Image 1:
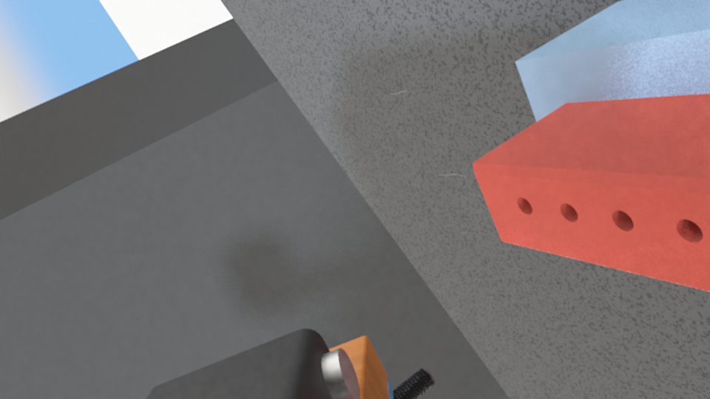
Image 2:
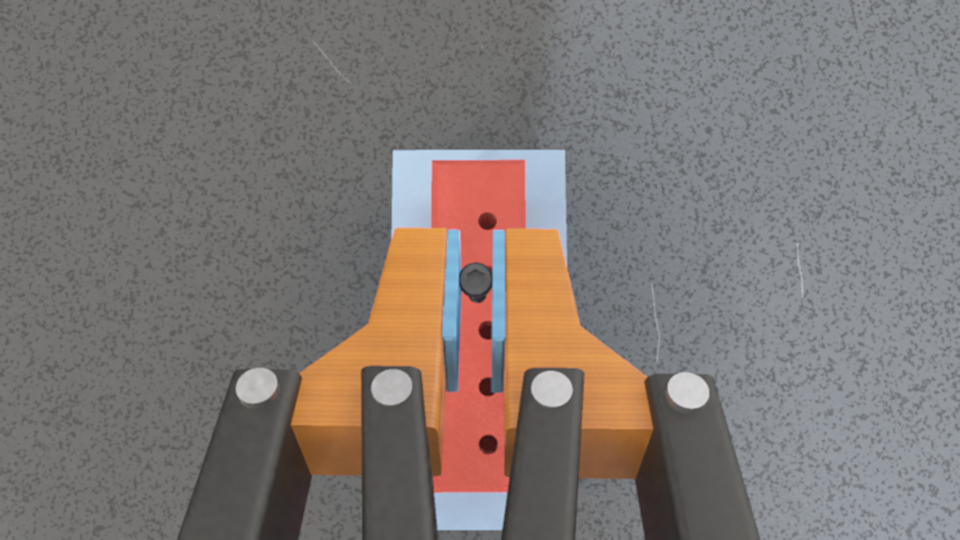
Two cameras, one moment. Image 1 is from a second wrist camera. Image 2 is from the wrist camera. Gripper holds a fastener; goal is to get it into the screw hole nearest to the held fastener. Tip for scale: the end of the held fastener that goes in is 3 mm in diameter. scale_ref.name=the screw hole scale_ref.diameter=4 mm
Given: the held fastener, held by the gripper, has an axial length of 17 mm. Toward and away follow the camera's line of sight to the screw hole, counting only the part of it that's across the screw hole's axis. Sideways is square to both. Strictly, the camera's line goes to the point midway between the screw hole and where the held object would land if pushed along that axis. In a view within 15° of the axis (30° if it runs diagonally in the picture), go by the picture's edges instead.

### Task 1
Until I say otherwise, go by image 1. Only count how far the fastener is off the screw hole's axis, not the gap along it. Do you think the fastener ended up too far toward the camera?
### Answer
No
